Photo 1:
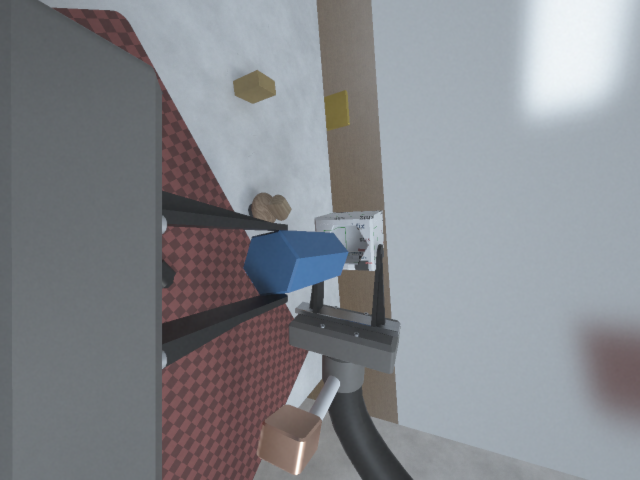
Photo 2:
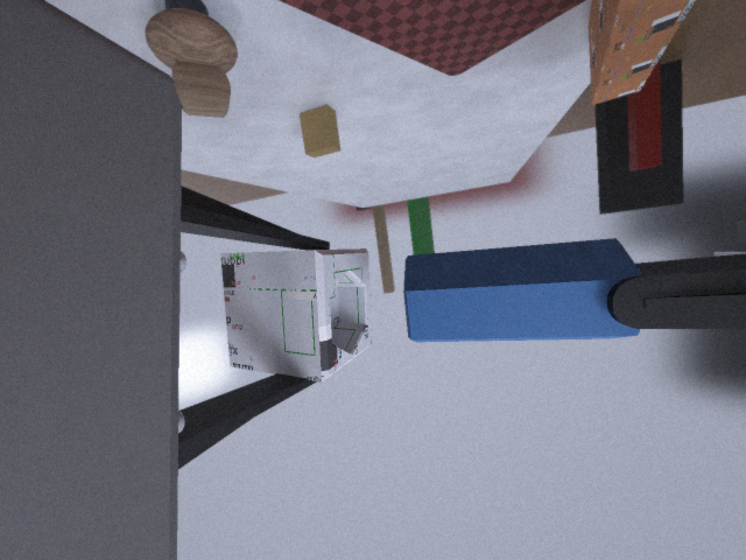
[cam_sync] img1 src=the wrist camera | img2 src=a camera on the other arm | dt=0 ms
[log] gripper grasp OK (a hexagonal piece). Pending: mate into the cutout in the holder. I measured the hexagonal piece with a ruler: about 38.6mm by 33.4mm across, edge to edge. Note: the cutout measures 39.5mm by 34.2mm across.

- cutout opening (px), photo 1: (345, 244)
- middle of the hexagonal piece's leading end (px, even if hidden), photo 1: (326, 255)
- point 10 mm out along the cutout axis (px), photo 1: (342, 247)
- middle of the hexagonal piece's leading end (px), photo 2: (409, 300)
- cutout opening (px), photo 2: (350, 312)
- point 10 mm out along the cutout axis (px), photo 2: (370, 313)
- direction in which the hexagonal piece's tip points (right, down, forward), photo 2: [-0.97, 0.06, 0.23]
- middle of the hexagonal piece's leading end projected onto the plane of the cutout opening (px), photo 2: (347, 298)
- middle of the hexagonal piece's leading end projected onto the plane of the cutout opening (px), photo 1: (338, 247)
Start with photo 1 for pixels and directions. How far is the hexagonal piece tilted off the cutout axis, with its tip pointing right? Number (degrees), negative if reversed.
4
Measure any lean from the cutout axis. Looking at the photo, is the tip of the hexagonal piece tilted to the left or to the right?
To the right.
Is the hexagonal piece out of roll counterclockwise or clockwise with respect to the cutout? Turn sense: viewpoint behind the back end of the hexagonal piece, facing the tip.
counterclockwise
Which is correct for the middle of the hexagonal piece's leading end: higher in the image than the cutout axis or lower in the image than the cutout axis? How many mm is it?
lower, 3.2 mm
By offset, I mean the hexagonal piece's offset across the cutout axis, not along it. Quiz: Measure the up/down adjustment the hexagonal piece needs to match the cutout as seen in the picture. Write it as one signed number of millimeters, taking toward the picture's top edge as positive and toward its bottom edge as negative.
+3.2 mm
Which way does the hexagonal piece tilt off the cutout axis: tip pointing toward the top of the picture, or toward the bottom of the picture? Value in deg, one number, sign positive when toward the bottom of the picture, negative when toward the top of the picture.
10
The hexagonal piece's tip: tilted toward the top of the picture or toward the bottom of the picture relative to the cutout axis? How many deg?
down, 10°
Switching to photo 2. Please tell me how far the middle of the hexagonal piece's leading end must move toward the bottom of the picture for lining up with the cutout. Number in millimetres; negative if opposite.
6.4
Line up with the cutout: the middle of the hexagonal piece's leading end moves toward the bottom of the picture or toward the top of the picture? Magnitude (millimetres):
down, 6.4 mm
